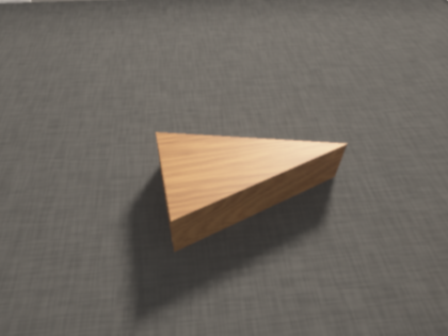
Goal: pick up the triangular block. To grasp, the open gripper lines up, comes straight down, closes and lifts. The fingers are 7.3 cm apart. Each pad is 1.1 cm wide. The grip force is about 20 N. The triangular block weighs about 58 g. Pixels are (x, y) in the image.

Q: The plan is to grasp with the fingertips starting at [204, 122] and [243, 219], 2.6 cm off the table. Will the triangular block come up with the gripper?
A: Yes.
